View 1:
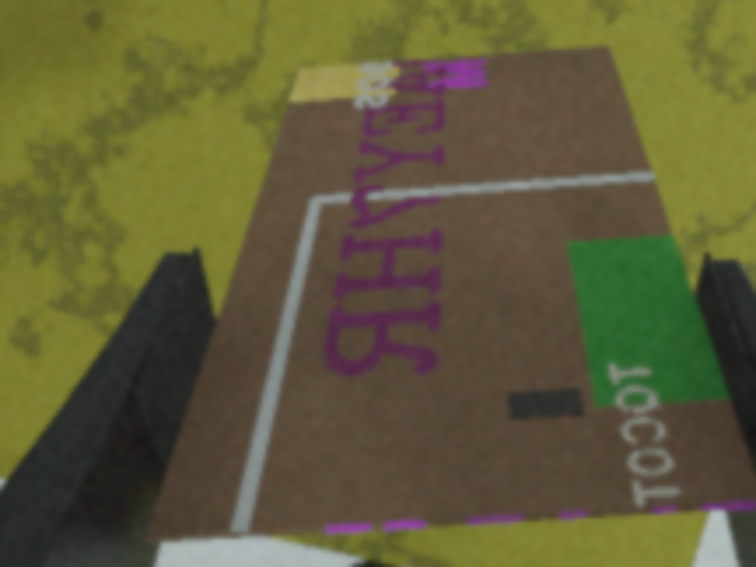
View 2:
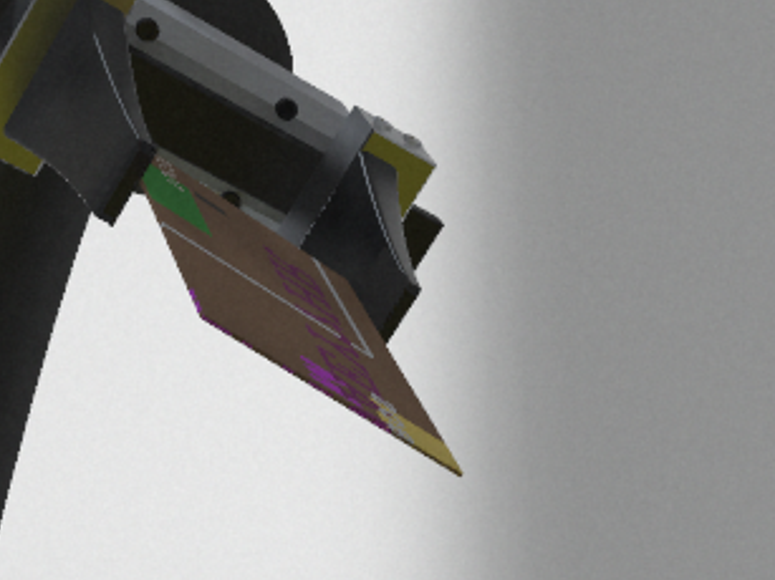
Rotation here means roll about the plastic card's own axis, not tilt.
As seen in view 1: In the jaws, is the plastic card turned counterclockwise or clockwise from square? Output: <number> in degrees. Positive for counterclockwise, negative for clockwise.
6

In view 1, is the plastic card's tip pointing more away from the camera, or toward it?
away
